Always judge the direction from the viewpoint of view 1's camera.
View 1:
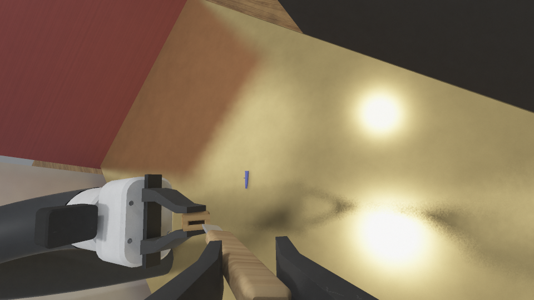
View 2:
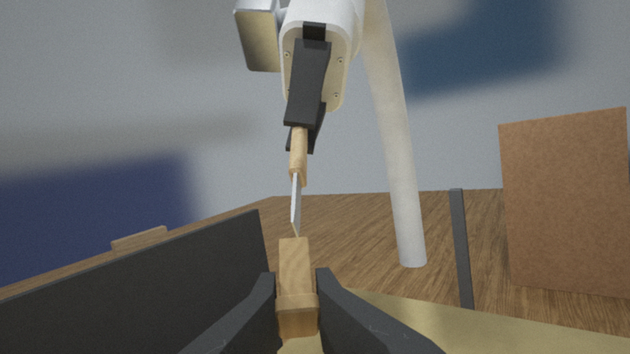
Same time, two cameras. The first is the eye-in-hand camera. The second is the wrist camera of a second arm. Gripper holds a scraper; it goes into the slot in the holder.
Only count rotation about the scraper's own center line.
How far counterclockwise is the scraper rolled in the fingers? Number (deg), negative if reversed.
-13

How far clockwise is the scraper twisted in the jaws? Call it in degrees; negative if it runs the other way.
+13

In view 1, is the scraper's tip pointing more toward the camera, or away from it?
away
